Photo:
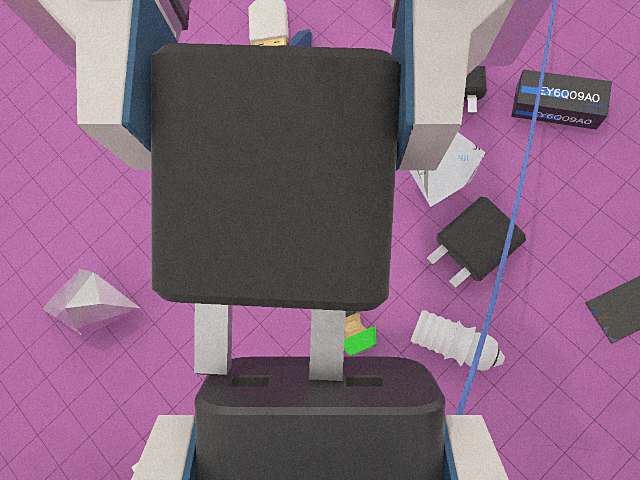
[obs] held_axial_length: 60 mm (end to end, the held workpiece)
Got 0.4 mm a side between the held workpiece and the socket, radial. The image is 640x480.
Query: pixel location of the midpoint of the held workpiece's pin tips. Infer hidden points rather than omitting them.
(269, 375)
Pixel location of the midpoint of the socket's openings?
(307, 380)
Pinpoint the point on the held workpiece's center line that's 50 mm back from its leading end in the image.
(276, 111)
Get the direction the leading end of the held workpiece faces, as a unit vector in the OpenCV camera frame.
[-0.04, 0.99, 0.12]
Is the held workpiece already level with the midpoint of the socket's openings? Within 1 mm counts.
Yes
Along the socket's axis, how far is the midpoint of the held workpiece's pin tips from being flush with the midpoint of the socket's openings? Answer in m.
0.001 m
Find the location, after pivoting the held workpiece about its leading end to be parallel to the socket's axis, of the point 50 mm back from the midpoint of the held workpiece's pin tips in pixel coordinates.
(265, 111)
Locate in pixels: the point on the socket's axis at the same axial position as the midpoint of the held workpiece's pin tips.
(307, 377)
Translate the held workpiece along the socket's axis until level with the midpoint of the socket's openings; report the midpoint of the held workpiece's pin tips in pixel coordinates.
(269, 378)
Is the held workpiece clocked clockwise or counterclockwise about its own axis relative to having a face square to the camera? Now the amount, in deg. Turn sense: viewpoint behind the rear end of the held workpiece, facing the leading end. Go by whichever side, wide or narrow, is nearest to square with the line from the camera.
Clockwise, 7.6°
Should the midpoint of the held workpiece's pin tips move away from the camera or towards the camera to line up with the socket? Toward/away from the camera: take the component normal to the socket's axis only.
Towards
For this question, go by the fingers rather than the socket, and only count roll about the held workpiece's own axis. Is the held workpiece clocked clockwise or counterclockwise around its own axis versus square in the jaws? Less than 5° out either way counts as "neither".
neither
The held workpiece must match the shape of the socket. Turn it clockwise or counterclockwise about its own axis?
Counterclockwise
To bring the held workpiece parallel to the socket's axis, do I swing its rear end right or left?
Left
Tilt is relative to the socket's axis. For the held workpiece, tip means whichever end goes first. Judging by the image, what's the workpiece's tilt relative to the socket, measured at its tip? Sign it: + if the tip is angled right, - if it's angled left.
-2.2°
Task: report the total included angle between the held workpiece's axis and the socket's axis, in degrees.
2.2°
